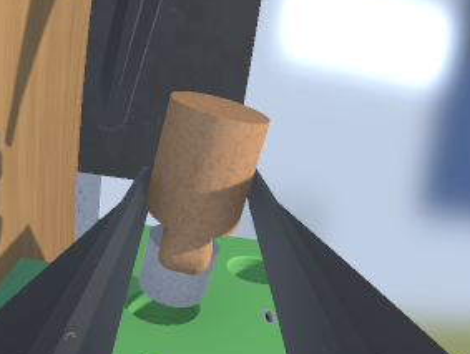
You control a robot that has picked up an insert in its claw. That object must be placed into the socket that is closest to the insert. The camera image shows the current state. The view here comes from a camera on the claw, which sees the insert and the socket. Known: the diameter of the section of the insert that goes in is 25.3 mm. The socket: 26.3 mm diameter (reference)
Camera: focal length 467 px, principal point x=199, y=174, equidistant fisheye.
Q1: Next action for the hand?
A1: Swing the insert's back end 6 deg to the left and 3 deg further from the camera, pivoting on its tip. Move the insert 2.5 mm to the left and 1.3 mm nearer to the camera. Then guide it straight in.
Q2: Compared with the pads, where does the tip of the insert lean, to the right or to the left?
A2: Left
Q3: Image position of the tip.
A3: x=171, y=287
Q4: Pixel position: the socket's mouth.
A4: x=162, y=304
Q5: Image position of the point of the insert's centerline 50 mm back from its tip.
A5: x=205, y=161
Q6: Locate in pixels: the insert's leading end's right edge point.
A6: x=203, y=294
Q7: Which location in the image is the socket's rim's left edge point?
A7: x=127, y=298
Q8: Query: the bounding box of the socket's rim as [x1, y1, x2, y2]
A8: [127, 286, 197, 323]
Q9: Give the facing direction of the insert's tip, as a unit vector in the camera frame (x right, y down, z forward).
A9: [-0.25, 0.92, 0.31]
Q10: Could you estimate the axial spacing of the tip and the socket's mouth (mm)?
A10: 6.8 mm
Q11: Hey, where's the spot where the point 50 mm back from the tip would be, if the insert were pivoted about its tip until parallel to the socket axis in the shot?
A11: x=190, y=156
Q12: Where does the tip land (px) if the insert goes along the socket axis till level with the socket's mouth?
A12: x=169, y=303
